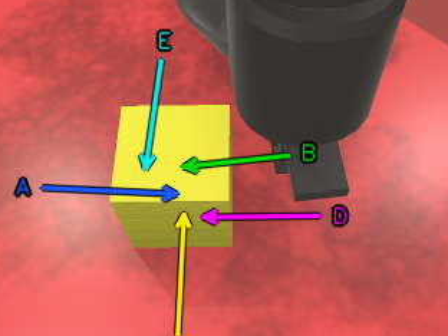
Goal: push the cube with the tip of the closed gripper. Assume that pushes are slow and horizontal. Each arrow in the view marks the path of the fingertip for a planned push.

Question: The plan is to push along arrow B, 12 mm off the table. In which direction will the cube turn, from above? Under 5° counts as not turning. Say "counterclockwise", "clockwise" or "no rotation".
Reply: counterclockwise
